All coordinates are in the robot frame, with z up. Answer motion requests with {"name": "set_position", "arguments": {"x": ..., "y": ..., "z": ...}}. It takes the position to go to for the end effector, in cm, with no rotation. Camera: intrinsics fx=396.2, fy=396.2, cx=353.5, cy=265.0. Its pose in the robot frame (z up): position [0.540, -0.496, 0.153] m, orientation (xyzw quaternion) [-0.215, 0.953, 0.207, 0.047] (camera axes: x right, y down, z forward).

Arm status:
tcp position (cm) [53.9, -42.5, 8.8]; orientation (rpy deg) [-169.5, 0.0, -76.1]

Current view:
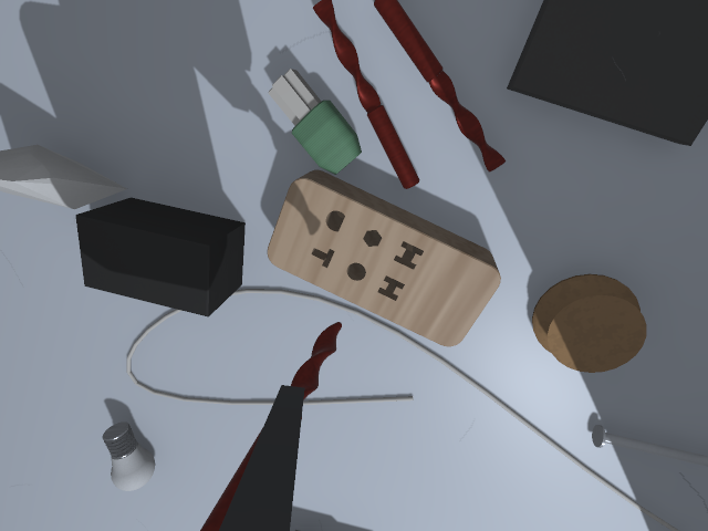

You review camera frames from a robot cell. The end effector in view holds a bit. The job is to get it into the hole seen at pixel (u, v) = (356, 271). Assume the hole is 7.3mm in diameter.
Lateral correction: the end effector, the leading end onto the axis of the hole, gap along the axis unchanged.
{"name": "set_position", "arguments": {"x": 54.0, "y": -43.2, "z": 8.8}}
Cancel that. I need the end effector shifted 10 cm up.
{"name": "set_position", "arguments": {"x": 53.9, "y": -42.5, "z": 18.8}}
